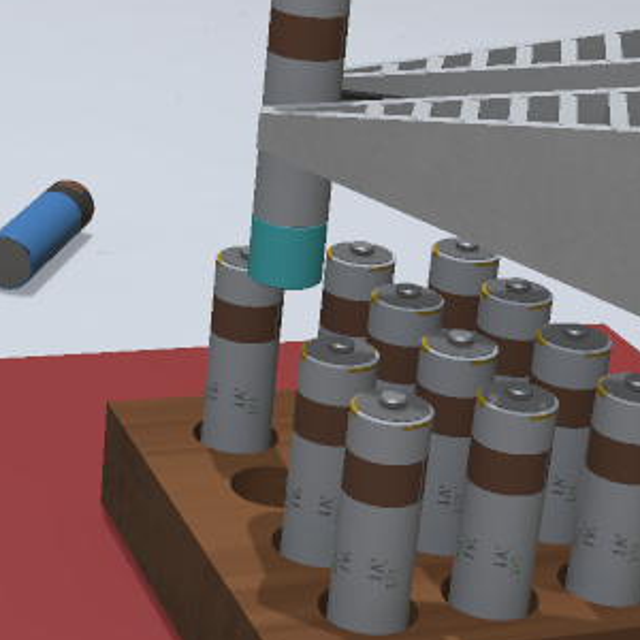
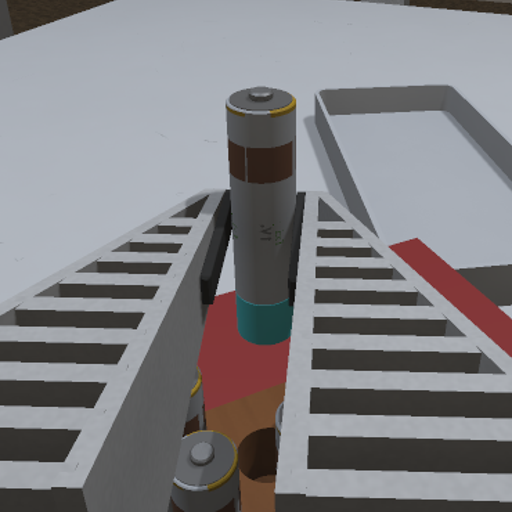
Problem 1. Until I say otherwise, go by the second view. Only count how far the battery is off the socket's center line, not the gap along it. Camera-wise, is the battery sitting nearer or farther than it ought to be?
farther

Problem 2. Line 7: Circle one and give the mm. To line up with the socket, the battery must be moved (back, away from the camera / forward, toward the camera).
Forward, toward the camera, 1.6 mm
